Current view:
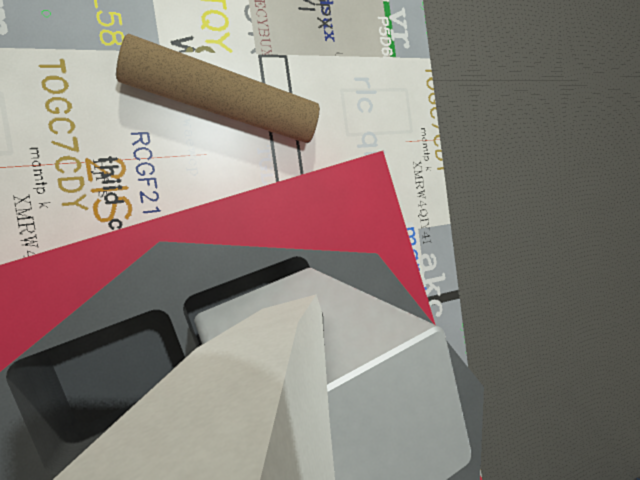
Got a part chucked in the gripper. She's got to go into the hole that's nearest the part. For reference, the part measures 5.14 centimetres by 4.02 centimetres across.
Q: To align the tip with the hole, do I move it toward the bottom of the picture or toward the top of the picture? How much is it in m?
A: up, 0.0012 m

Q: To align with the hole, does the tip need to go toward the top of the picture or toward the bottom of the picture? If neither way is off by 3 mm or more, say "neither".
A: neither

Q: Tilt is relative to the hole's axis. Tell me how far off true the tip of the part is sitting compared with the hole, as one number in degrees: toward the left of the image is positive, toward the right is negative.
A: 3.6°

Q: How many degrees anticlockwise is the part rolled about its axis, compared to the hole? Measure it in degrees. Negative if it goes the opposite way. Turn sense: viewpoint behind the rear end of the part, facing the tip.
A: 0.9

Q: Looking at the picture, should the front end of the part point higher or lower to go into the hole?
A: lower

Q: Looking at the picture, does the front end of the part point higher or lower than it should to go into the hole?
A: higher
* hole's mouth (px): (262, 324)
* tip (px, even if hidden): (271, 333)
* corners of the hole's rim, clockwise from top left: (178, 299), (305, 252), (335, 345), (216, 402)
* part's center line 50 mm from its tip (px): (320, 390)
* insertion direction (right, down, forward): [-0.35, 0.01, 0.94]
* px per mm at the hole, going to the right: 2.2
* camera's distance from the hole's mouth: 17.7 cm
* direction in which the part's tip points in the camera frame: [-0.40, -0.11, 0.91]
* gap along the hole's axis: 0.0140 m
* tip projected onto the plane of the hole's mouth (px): (263, 326)
